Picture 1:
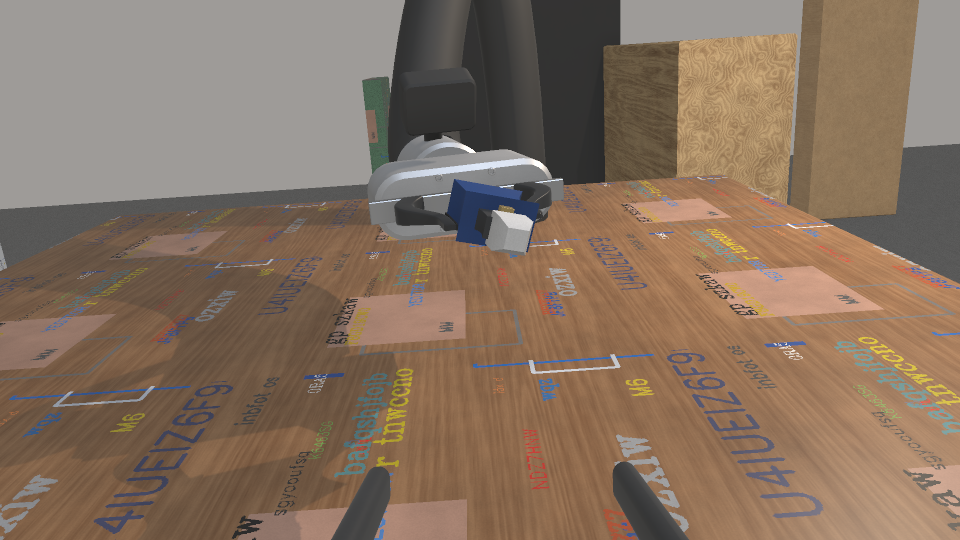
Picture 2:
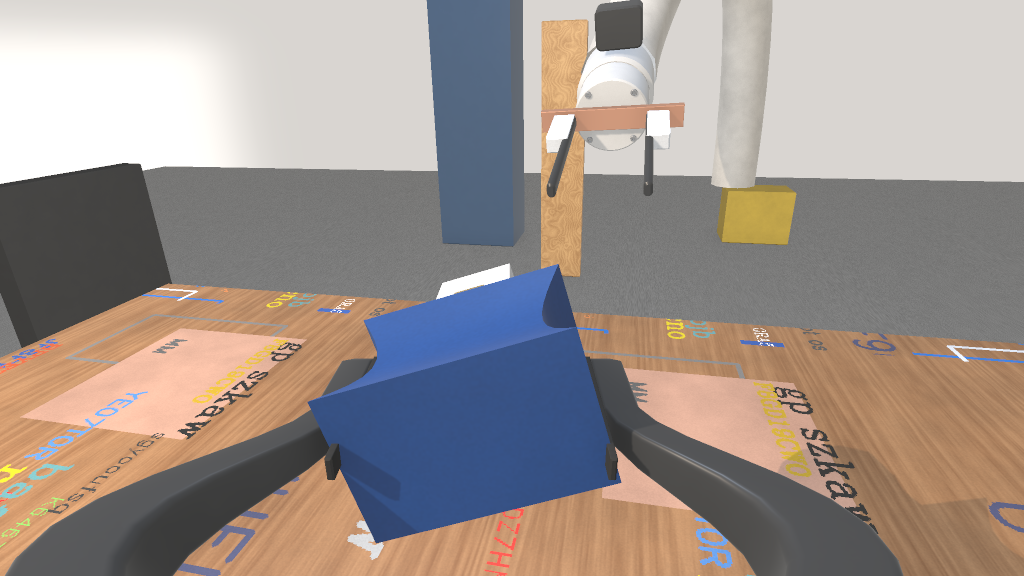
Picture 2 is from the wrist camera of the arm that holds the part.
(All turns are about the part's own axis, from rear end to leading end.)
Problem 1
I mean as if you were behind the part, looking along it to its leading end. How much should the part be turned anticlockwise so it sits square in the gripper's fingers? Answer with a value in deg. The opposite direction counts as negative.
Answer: -17
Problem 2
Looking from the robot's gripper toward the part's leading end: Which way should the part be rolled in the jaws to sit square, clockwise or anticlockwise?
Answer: clockwise
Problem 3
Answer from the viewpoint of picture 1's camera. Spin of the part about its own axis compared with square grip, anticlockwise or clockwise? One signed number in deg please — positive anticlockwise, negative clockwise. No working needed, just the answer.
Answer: -17
